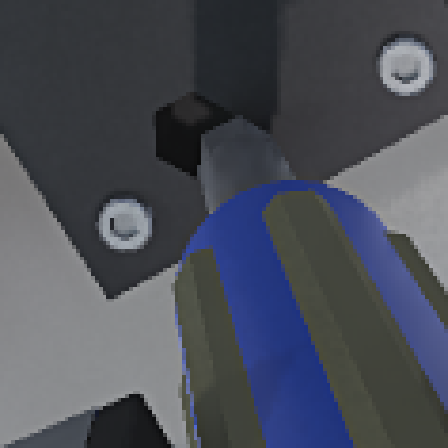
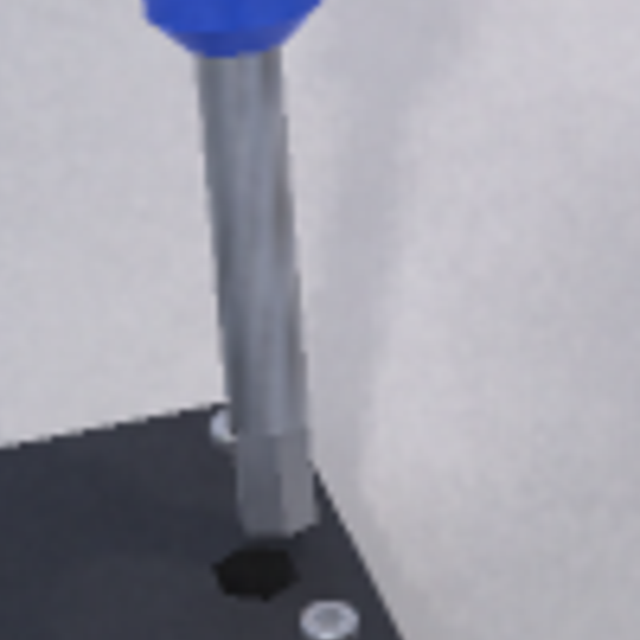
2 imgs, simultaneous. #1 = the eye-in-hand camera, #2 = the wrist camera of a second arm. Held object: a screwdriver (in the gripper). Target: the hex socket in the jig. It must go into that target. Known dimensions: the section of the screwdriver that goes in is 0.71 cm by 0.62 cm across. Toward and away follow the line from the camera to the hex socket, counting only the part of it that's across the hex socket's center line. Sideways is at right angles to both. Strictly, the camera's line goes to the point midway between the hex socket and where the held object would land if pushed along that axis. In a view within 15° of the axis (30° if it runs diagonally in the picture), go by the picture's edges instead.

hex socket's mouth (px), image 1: [193, 135]
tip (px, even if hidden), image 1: [236, 155]
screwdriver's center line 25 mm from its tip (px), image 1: [261, 219]
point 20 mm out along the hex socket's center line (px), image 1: [149, 208]
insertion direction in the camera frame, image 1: [0.07, -0.25, 0.97]
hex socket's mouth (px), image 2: [255, 573]
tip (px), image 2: [278, 524]
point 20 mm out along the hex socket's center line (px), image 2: [247, 388]
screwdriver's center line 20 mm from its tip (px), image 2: [259, 310]
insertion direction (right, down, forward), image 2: [0.11, 0.79, 0.60]
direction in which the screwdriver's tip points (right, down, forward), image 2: [0.13, 0.91, 0.39]
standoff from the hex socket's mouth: 2 mm
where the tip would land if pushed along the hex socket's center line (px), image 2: [279, 545]
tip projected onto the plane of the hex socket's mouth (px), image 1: [240, 147]

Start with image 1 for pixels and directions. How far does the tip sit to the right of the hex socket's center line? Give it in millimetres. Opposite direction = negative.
4

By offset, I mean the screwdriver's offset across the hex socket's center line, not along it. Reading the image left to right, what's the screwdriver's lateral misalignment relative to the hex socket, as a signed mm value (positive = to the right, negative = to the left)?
+4 mm

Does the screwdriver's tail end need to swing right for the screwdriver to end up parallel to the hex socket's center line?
no

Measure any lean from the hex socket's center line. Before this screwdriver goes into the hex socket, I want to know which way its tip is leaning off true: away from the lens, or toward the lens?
Away from the lens

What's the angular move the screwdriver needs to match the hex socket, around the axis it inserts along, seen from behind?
5 degrees counterclockwise

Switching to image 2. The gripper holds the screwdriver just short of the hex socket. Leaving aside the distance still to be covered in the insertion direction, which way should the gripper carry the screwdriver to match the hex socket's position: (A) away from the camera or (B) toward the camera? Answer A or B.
B

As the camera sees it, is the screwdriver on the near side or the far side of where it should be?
the far side

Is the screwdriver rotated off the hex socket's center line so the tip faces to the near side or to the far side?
near side
